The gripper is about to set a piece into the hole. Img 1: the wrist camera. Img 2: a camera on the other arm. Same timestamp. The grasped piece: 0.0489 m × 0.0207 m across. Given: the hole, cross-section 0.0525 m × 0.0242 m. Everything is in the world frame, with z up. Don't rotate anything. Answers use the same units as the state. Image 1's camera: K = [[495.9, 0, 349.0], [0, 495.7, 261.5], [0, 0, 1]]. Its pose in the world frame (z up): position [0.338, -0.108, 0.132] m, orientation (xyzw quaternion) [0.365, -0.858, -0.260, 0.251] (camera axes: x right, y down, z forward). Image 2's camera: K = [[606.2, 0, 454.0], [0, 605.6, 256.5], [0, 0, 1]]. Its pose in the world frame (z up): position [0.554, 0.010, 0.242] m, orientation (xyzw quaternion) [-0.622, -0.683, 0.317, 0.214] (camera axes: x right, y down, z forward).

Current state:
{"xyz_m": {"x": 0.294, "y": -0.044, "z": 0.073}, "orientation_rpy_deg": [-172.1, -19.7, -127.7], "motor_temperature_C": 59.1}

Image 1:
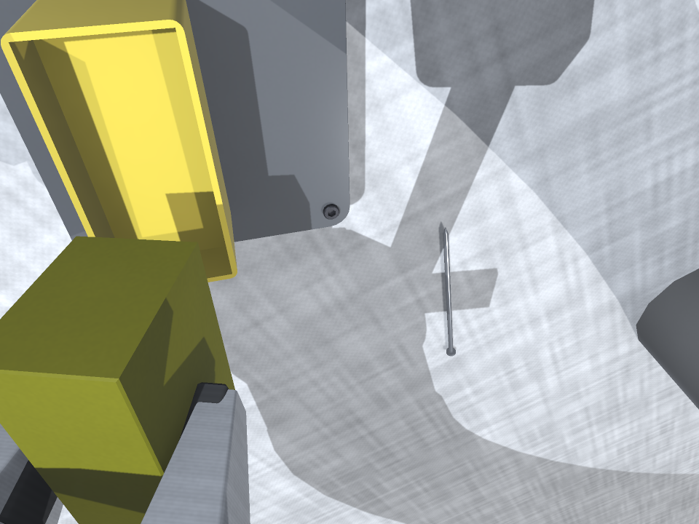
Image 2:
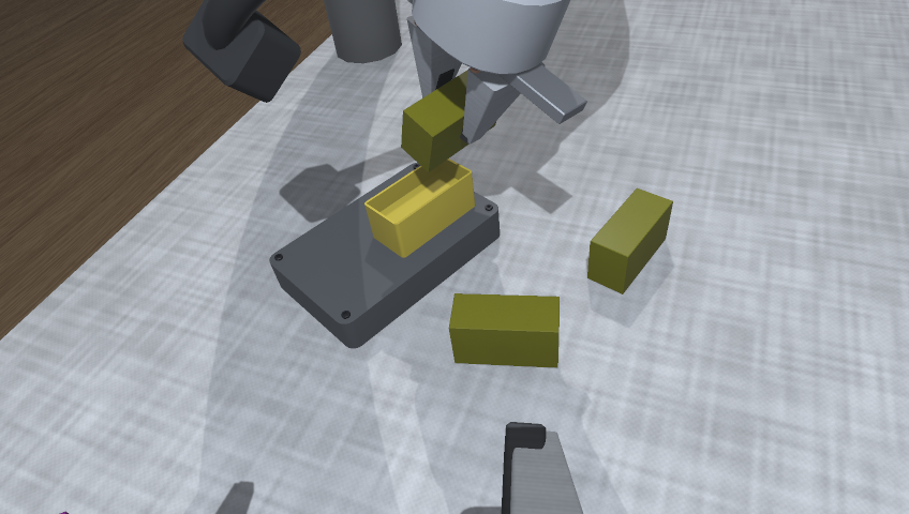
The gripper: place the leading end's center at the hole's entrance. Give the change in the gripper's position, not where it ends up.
{"x": 0.019, "y": -0.015, "z": -0.018}
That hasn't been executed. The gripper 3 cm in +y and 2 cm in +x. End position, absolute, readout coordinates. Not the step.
{"x": 0.314, "y": -0.014, "z": 0.073}
